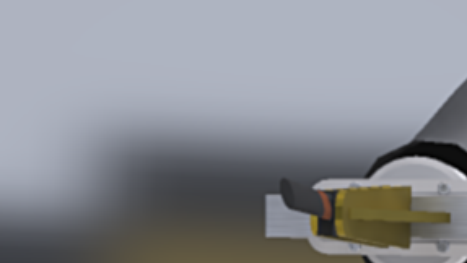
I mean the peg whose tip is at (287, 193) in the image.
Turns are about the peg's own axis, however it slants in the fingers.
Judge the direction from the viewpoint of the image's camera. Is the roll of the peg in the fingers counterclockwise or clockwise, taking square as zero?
counterclockwise
